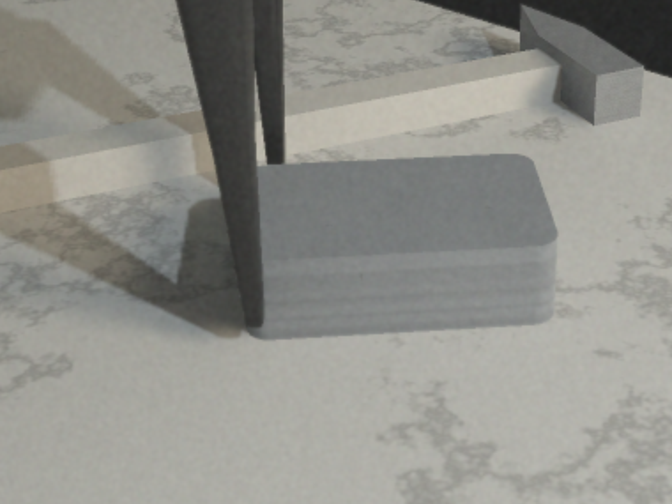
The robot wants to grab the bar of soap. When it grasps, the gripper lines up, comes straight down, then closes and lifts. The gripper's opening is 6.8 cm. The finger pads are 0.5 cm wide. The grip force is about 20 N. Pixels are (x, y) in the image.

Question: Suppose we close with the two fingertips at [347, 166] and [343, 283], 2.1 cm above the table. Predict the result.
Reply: It's held firmly, and lifts cleanly.
